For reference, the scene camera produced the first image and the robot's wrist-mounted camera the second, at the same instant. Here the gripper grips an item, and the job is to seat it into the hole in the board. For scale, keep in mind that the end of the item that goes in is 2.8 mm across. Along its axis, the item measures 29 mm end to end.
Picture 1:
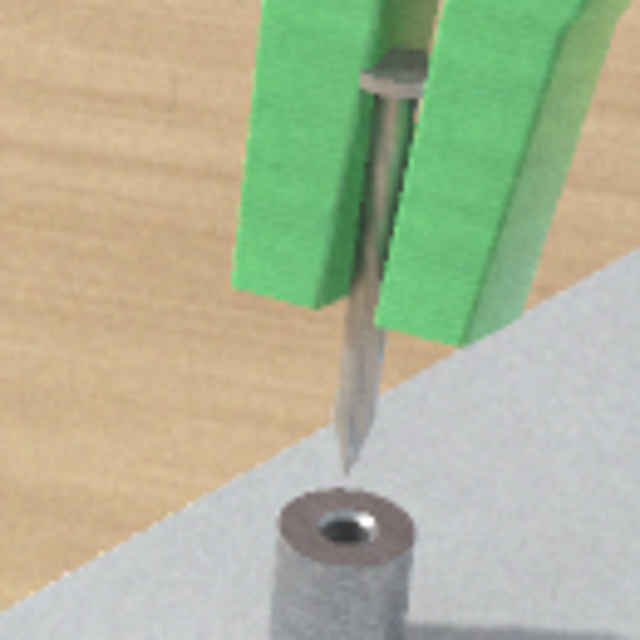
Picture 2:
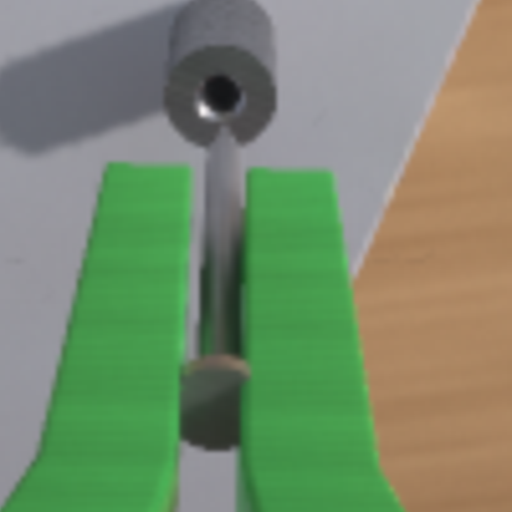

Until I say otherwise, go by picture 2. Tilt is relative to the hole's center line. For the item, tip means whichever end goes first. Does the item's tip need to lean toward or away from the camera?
It needs to lean away from the camera.
